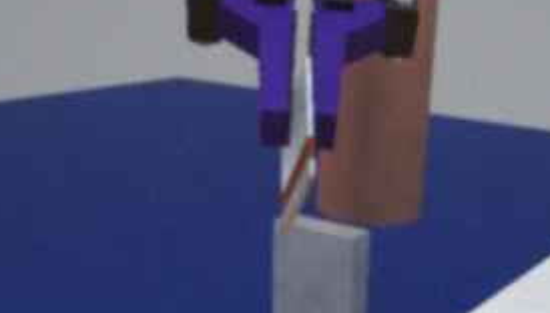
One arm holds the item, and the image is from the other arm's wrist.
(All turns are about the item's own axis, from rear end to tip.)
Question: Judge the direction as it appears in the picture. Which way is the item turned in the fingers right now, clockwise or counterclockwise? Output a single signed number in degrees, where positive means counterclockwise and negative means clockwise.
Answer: -13
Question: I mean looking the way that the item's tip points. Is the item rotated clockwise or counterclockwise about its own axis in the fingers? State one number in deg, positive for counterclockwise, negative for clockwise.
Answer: 13
